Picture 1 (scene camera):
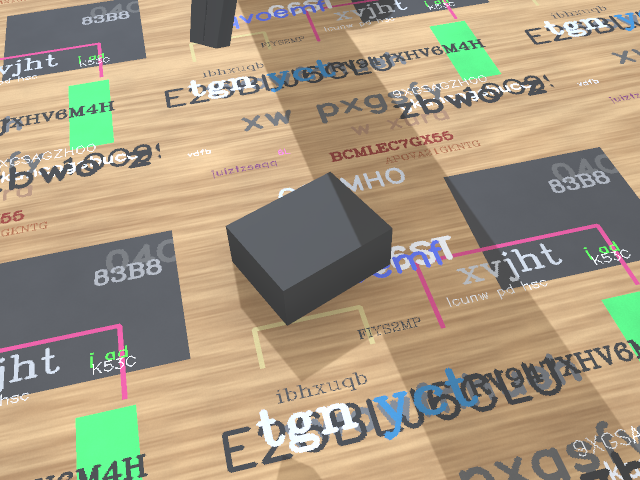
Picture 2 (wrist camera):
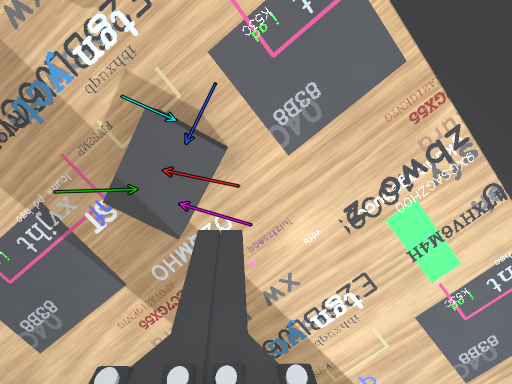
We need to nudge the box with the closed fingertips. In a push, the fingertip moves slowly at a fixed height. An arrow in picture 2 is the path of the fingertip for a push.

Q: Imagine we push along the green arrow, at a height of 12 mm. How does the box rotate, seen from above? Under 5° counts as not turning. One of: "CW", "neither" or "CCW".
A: CCW

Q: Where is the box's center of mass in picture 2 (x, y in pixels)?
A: (168, 173)
